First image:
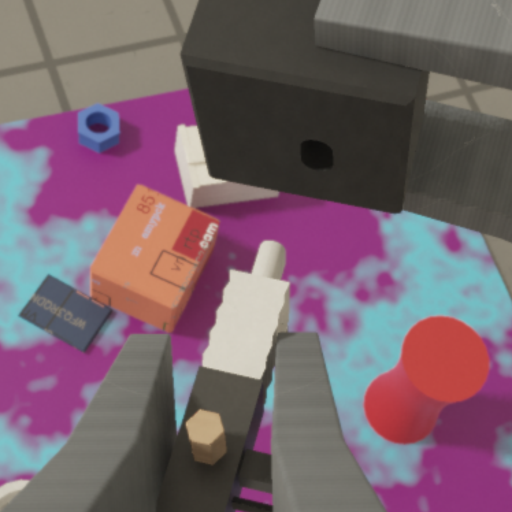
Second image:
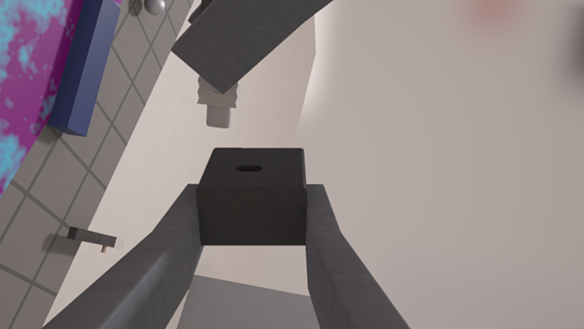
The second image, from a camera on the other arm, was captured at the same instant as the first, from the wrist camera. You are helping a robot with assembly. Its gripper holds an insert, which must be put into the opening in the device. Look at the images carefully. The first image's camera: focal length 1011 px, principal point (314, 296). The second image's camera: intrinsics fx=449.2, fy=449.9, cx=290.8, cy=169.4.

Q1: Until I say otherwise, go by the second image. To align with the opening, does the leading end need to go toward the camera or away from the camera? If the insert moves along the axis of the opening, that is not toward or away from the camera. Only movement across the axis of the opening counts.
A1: toward

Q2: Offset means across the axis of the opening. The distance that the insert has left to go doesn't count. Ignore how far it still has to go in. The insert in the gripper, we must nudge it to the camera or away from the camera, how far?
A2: To the camera, 4.3 mm.

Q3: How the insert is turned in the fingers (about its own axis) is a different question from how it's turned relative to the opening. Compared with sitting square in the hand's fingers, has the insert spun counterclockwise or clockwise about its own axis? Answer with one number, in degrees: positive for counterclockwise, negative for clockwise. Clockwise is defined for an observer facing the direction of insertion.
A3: -2

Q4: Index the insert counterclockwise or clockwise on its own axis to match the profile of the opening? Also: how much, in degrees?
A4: counterclockwise, 2°

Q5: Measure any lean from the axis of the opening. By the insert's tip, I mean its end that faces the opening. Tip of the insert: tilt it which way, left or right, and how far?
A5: 6° to the right

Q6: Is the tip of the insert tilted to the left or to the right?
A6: The tip is tilted to the left.
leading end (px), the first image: (273, 253)
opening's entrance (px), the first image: (316, 155)
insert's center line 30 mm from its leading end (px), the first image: (205, 481)
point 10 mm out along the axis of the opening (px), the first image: (297, 228)
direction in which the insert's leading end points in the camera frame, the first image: [0.23, -0.85, 0.48]
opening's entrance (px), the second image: (248, 168)
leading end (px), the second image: (218, 125)
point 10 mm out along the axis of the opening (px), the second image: (247, 131)
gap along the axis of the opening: 10.3 mm
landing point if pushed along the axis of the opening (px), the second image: (220, 163)
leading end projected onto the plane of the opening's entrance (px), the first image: (293, 182)

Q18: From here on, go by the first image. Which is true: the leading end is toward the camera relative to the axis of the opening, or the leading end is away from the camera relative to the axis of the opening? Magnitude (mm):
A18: away, 8.0 mm
